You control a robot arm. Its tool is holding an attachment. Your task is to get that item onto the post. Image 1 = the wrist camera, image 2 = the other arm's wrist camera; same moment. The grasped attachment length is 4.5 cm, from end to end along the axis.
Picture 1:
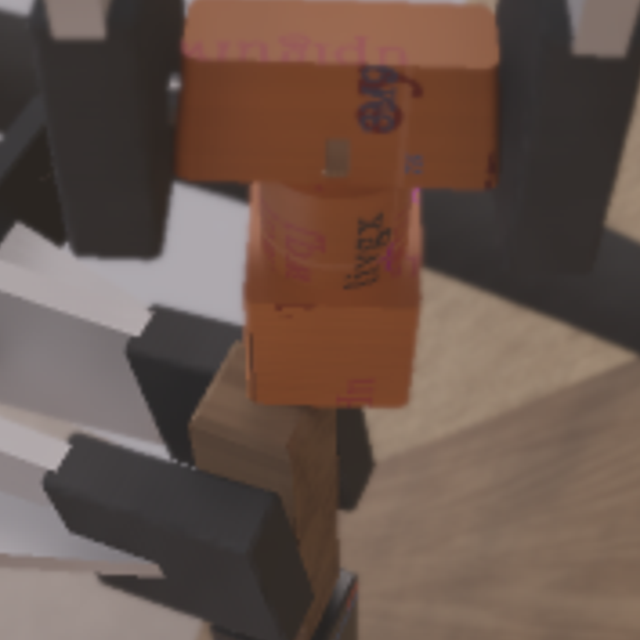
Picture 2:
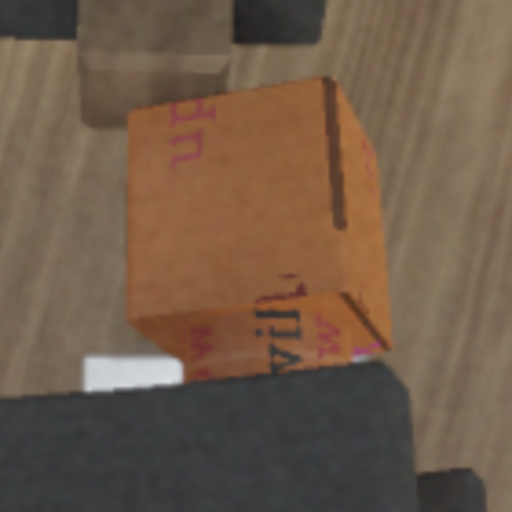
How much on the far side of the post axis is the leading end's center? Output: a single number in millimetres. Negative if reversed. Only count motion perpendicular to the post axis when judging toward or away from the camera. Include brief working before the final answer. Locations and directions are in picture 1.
Picture 1: leading end at [330, 342], post at [261, 394]
Picture 2: leading end at [257, 135], post at [153, 102]
Let g be the gap along the axis, d the offset away from picture 1's camera, and s the offset to the right in picture 1
s ≈ 7.8 mm
In picture 1 it looks 4.9 mm out along the axis: 0.55 g + 0.83 d - 0.04 s = 4.9
In picture 2 it looks 2.6 mm out along the axis: 0.88 g - 0.21 d + 0.43 s = 2.6
Solving: g = 0.6 mm, d = 5.9 mm
Final answer: 5.9
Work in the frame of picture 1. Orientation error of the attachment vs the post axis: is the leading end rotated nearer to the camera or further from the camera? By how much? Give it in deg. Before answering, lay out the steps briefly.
If it were straight, the attachment would be seen about 36° from end-on
It's seen about 36° from end-on
Its rear end leans 36 - 36 = 0°
Final answer: 0 degrees
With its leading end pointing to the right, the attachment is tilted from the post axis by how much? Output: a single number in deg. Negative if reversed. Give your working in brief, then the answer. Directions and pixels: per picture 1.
Leading end at [330, 342]
30 mm back along its center line: [337, 151]
If it were straight, that would be at [325, 153]
The difference has a component of 11.7 px to the right
At about 10.77 px/mm, that's 11.7 / 10.77 = 1.1 mm
Its rear end leans asin(1.1 / 30) = 2° that way, so its leading end points to the left
Final answer: -2
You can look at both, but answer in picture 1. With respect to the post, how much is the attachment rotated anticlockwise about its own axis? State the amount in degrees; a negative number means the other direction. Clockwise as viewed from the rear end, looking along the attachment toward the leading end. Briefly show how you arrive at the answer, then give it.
Across its leading end, its midline runs from [251, 339] to [408, 344]
Matched to the post, that would run from [258, 317] to [403, 367]
So it's rolled about 21° anticlockwise
Final answer: 21
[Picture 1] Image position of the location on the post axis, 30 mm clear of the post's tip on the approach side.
[243, 210]
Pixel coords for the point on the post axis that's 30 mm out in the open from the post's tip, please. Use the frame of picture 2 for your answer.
[144, 467]
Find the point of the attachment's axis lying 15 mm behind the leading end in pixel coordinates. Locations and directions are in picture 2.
[264, 305]
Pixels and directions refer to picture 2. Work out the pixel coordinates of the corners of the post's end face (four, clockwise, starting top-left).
[88, 69], [218, 72], [212, 132], [92, 129]
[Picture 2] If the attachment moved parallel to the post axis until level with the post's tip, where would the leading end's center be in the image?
[257, 129]
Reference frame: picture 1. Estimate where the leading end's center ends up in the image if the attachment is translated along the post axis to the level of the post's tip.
[330, 345]
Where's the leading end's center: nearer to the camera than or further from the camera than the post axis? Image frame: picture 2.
Further
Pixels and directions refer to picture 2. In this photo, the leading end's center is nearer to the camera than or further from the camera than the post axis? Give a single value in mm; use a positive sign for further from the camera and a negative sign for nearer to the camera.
4.8
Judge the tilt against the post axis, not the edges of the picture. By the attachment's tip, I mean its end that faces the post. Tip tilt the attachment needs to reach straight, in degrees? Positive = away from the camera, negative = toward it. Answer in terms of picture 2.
+2°
